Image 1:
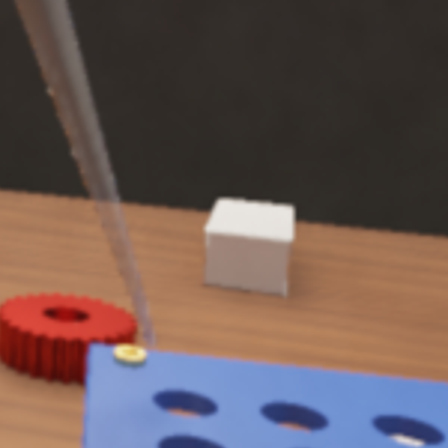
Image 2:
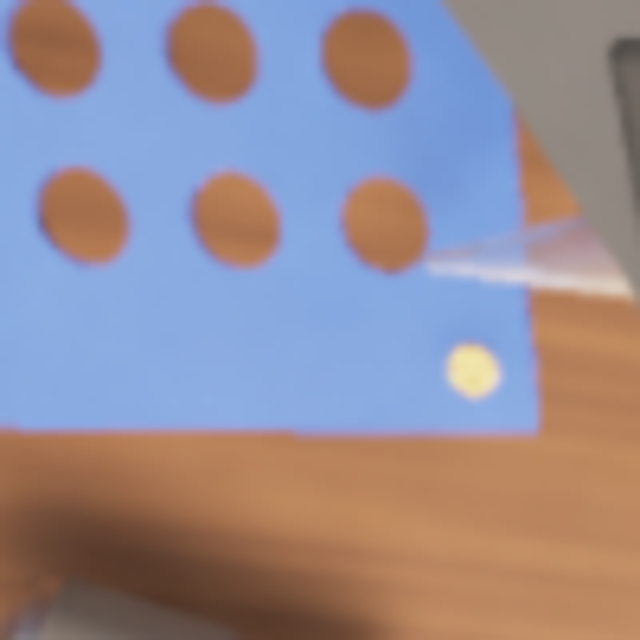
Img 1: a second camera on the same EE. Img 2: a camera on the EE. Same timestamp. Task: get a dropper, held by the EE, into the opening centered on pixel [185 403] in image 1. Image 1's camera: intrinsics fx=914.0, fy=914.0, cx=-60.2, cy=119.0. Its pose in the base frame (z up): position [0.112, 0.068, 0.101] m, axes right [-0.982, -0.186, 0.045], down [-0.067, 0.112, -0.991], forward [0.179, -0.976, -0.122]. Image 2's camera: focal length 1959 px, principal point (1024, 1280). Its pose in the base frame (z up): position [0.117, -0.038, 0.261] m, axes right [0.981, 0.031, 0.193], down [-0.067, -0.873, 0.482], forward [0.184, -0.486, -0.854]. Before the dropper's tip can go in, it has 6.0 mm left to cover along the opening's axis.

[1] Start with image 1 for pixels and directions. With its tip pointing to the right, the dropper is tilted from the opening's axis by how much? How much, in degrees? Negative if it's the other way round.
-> 21
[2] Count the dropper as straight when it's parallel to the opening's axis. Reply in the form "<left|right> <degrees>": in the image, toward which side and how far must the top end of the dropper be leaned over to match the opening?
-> right 21
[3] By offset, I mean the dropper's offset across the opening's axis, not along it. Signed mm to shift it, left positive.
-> -4.4 mm
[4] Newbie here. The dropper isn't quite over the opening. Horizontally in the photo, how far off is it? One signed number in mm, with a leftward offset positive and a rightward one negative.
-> +4.4 mm
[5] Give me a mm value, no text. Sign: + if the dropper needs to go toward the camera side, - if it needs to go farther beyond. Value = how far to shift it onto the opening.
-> 2.2
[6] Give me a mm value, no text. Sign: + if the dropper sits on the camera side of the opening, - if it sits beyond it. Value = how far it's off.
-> -2.2
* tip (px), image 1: (152, 344)
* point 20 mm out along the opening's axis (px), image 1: (198, 243)
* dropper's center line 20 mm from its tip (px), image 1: (104, 195)
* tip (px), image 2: (432, 262)
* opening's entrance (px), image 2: (385, 225)
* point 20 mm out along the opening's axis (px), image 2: (364, 231)
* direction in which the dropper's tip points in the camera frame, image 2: [-0.53, -0.38, 0.76]
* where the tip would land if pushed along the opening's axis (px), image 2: (437, 259)
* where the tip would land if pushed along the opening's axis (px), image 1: (149, 390)
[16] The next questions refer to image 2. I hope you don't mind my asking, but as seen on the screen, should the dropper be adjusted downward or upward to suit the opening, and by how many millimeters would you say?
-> Upward, 2.7 mm
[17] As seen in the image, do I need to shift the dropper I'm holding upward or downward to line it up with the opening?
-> upward
